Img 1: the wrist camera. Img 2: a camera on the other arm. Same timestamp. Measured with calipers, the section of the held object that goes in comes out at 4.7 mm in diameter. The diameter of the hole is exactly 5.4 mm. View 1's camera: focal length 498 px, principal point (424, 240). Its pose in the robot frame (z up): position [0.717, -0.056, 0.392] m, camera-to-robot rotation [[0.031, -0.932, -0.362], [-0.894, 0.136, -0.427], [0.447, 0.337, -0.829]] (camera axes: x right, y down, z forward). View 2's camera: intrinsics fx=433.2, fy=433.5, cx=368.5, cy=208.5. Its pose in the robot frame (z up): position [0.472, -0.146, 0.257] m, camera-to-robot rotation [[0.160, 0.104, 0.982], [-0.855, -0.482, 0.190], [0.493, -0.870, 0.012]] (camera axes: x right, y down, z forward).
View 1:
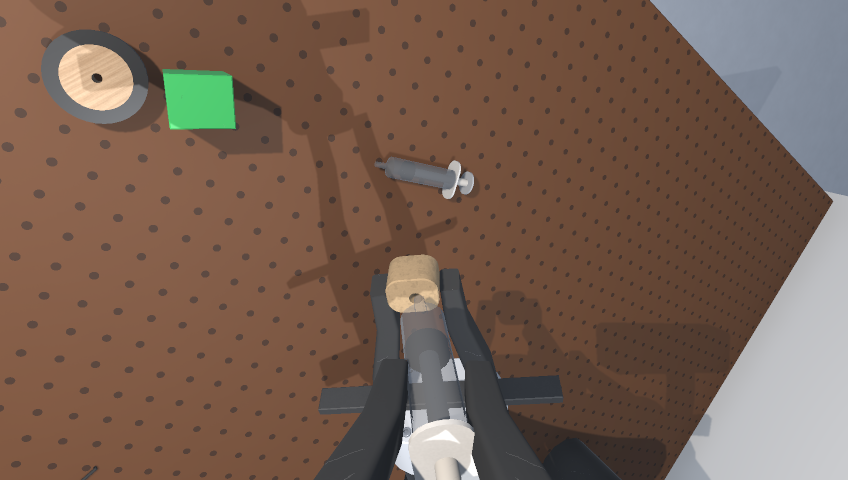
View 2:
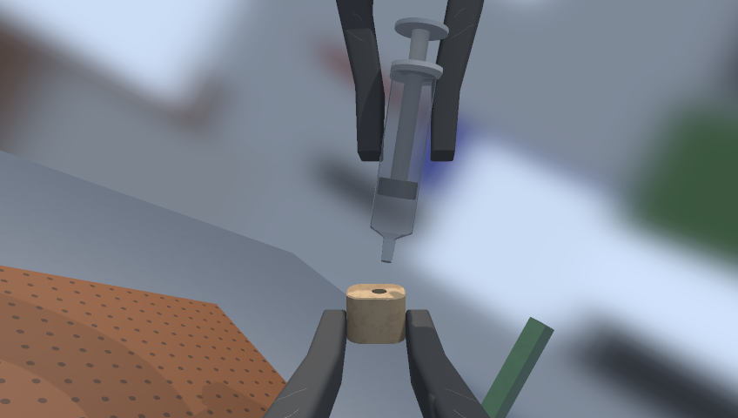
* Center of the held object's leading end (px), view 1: (419, 299)
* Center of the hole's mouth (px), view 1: (415, 298)
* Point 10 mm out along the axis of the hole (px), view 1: (414, 315)
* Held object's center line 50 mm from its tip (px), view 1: (437, 407)
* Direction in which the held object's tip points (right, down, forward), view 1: [-0.11, -0.52, 0.85]
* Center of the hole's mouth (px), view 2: (379, 291)
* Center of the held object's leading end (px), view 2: (386, 261)
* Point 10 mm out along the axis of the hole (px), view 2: (379, 263)
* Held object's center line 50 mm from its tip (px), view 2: (407, 123)
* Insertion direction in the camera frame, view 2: [0.01, 0.99, 0.13]
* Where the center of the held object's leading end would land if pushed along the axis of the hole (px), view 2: (386, 285)
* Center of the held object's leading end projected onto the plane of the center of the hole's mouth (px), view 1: (420, 284)
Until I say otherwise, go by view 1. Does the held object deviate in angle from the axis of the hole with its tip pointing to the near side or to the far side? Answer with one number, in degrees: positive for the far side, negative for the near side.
3
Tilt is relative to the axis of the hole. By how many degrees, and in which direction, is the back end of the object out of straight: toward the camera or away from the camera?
3°, toward the camera
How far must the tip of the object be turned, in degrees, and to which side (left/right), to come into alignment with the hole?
8 degrees, right
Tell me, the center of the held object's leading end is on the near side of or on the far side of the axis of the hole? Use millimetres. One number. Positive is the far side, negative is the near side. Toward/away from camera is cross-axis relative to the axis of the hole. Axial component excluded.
-7.5
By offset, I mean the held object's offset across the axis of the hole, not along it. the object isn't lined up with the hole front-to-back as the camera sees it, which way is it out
forward, toward the camera
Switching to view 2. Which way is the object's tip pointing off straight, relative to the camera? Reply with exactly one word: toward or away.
toward
